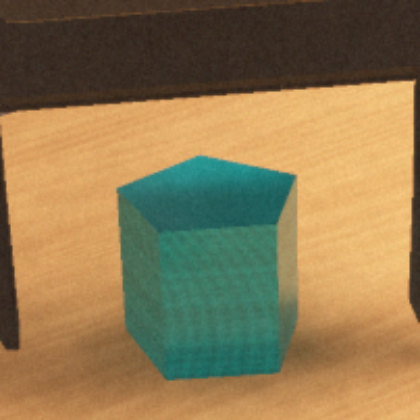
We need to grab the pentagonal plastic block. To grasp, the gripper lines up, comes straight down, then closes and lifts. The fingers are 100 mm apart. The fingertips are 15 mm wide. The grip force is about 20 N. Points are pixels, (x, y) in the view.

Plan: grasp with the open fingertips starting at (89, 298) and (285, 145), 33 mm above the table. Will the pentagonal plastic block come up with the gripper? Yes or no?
Yes
